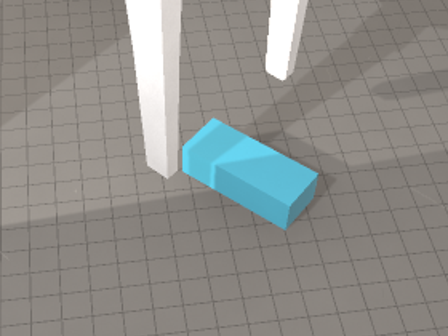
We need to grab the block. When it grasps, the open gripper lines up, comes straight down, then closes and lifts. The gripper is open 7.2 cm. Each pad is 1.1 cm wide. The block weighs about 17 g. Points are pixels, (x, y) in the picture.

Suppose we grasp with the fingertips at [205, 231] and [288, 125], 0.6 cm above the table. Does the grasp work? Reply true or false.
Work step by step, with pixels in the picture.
Way in: clear.
The fingers overlap it by 1.0 cm from their tips.
Width at the pads: 2.2 cm
Once gripped, the pads press on it about 5° from head-on.
Weight: about 17 g
Center of mass: [248, 172], 0.0 cm horizontally from the middle of where it's gripped
The pads can hold that.
Answer: true
